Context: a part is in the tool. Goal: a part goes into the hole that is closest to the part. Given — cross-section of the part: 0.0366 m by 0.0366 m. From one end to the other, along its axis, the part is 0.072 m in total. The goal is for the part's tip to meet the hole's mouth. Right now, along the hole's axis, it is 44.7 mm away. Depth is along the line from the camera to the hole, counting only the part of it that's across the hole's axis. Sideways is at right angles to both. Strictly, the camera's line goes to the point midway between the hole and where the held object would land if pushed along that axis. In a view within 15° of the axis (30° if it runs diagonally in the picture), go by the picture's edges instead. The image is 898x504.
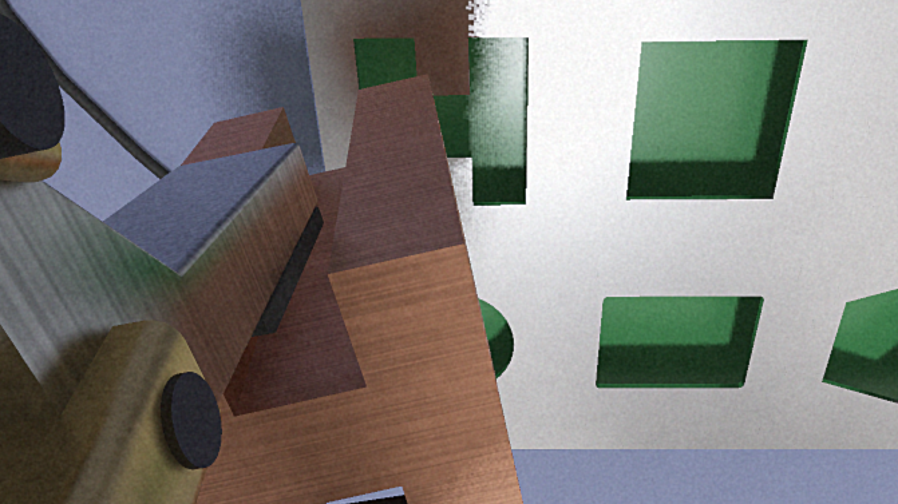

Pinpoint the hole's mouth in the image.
(445, 127)

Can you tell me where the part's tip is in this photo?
(353, 202)

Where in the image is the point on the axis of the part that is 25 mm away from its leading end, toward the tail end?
(346, 258)

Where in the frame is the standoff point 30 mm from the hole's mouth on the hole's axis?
(435, 172)

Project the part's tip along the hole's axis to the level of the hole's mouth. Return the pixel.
(385, 128)

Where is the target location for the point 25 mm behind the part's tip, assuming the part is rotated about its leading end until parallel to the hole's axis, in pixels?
(325, 264)

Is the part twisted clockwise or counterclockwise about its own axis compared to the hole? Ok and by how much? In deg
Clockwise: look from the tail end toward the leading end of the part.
10 deg counterclockwise

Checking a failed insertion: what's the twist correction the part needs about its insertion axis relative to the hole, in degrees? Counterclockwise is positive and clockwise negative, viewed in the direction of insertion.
-10°

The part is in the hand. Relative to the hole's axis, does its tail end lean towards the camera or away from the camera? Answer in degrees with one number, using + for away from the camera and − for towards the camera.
-4

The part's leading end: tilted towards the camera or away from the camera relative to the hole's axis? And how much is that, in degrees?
4 deg away

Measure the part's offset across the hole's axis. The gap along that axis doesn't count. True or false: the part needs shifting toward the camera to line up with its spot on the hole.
True

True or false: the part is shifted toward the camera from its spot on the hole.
False
